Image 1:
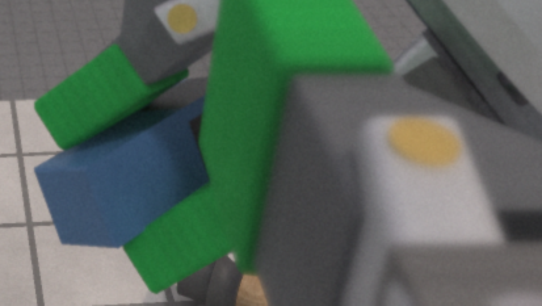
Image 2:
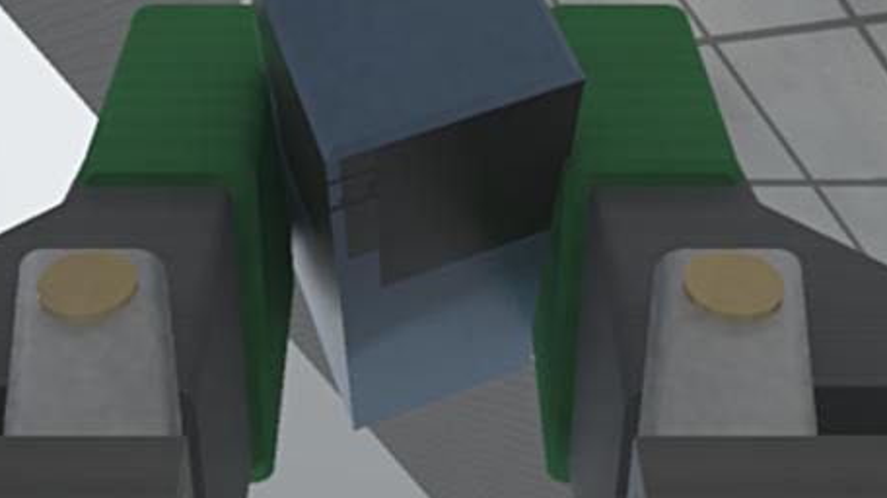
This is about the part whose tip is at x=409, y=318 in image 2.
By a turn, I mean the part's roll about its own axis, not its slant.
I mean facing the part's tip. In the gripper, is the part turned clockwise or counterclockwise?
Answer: clockwise
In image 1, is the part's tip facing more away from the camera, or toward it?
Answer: toward
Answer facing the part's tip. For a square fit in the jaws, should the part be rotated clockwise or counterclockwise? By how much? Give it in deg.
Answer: counterclockwise, 21°
